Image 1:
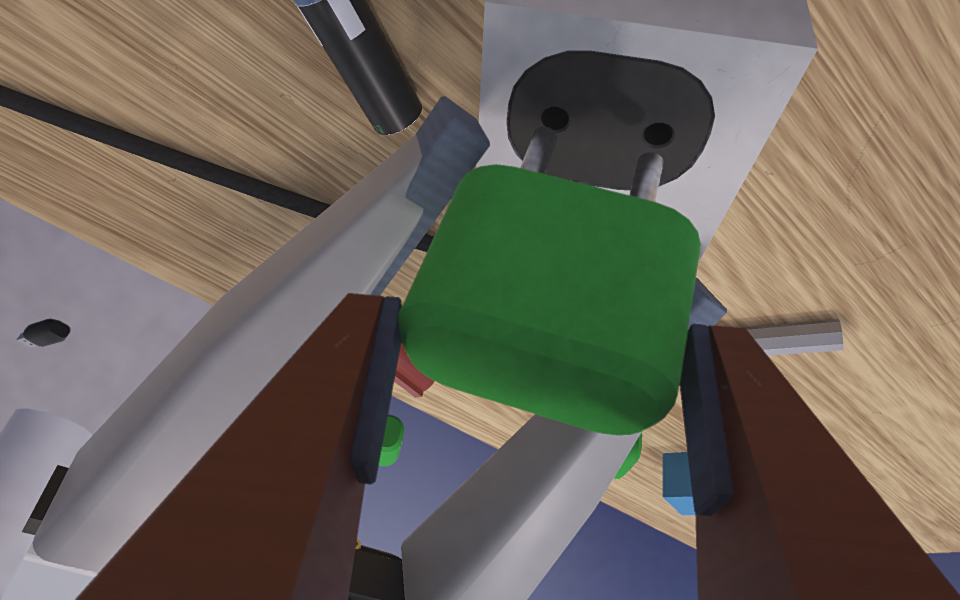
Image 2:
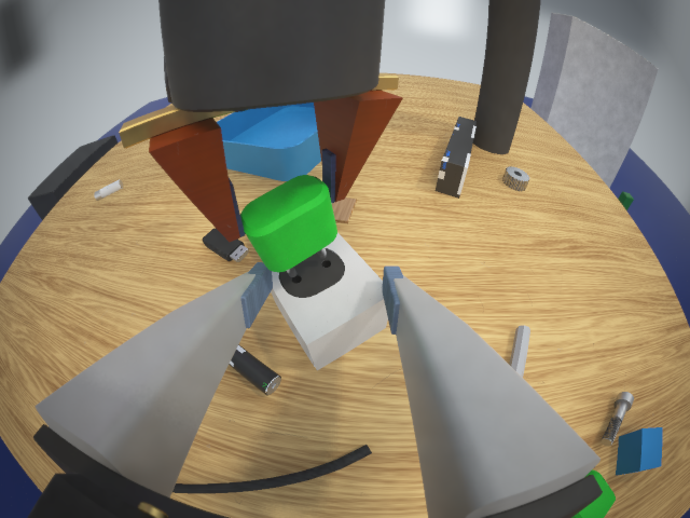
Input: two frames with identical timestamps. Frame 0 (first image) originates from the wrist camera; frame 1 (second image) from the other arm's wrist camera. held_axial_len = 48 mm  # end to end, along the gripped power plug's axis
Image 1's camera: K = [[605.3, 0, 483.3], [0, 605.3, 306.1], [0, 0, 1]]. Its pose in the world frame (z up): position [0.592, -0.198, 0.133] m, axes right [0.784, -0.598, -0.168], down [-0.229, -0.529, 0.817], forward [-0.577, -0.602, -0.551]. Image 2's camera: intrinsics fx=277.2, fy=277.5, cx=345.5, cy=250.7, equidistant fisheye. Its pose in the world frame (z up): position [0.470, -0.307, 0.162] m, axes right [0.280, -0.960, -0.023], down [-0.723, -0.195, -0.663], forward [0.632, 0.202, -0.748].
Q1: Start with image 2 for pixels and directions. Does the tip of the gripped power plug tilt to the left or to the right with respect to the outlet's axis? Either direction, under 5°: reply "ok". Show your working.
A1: Tip at (308, 265)
30 mm back along its center line: (293, 228)
If it were straight, that would be at (300, 223)
The difference has a component of 7.8 px to the left
At about 2.2 px/mm, that's 7.8 / 2.2 = 3.5 mm
Its tail end leans asin(3.5 / 30) = 7° that way, so its tip points to the right
Answer: right
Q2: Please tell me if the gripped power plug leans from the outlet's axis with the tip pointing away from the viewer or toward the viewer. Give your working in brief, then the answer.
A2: If it were straight, the gripped power plug would be seen about 40° from end-on
It's seen about 36° from end-on
Its tail end leans 40 - 36 = 4° toward the viewer, so its tip points away from the viewer
Answer: away
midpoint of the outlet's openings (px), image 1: (606, 127)
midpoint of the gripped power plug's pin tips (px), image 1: (598, 147)
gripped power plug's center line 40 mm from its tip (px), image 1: (541, 333)
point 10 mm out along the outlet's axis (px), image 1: (602, 165)
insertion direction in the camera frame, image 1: [0.17, -0.82, 0.55]
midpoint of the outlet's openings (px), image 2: (311, 271)
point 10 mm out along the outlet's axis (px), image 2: (309, 259)
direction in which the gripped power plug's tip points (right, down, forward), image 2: [0.12, 0.58, 0.80]
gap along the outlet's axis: 5.9 mm
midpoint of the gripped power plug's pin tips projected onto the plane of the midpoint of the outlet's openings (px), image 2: (309, 271)
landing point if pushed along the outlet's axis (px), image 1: (600, 125)
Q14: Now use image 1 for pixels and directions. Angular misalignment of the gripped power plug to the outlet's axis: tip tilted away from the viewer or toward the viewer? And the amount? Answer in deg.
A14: 0°
